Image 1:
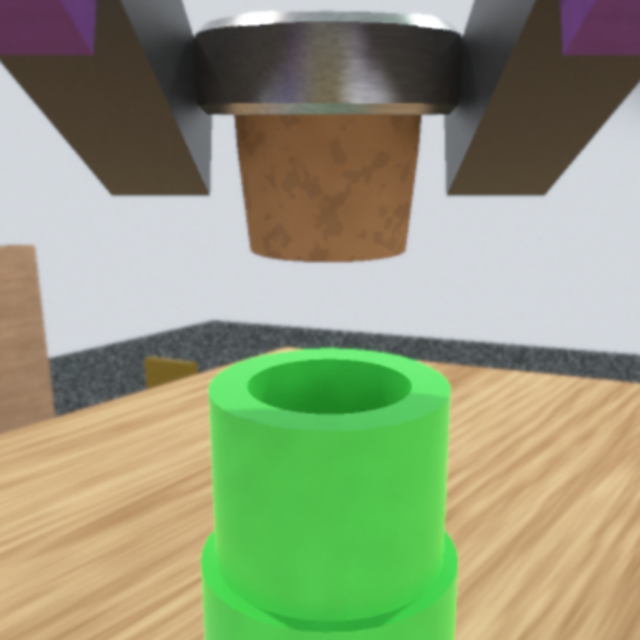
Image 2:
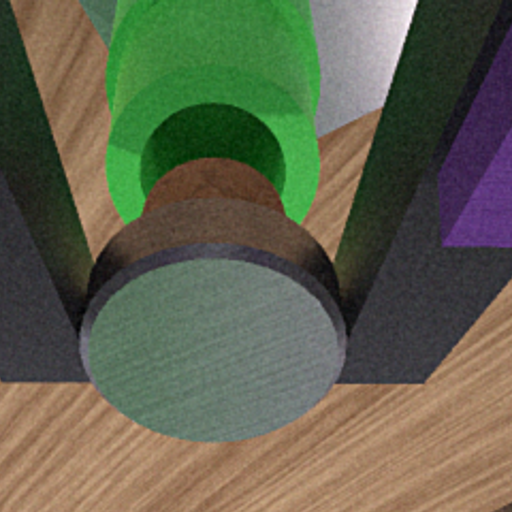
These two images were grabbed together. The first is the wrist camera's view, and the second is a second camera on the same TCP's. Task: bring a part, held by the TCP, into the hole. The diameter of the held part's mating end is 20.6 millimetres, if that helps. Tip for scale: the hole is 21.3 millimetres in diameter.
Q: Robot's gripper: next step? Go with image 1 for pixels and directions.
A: Shift the part 5 mm further from the camera. Then guide it straight in.
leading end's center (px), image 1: [328, 248]
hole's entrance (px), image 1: [329, 383]
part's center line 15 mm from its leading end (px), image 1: [328, 115]
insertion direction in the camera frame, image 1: [0.00, 0.96, 0.26]
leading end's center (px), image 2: [213, 226]
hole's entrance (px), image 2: [212, 177]
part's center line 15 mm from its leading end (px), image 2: [213, 306]
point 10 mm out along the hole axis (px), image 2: [212, 218]
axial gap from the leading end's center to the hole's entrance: 18 mm
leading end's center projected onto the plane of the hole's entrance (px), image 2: [213, 146]
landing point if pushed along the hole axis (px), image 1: [328, 396]
